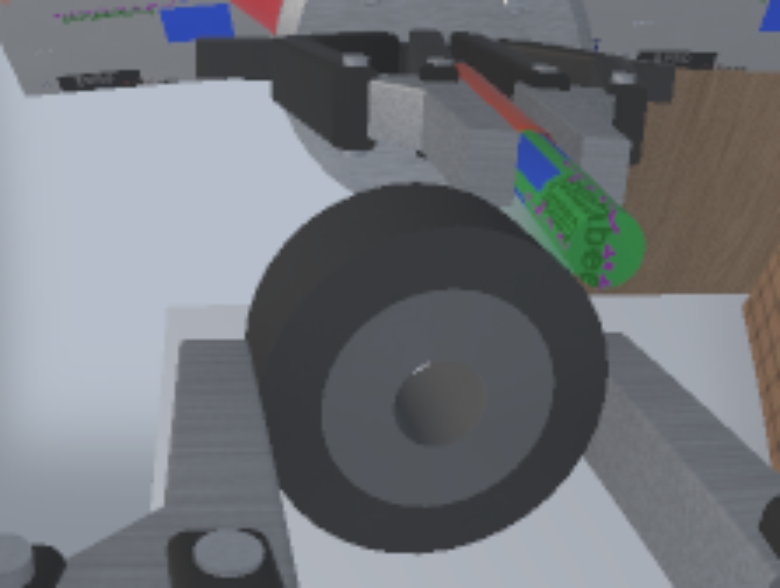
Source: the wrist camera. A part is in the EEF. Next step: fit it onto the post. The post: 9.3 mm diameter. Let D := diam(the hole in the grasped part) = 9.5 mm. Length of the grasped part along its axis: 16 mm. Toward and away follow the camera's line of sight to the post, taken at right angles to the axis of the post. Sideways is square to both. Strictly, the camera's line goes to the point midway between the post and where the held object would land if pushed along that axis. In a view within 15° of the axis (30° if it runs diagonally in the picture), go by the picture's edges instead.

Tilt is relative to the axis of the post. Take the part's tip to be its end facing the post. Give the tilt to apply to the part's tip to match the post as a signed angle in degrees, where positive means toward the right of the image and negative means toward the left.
+7°
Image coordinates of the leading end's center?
(403, 337)
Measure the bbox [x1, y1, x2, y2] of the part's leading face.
[245, 182, 551, 473]
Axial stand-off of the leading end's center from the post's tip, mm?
2.4 mm
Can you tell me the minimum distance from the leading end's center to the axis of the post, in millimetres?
25.5
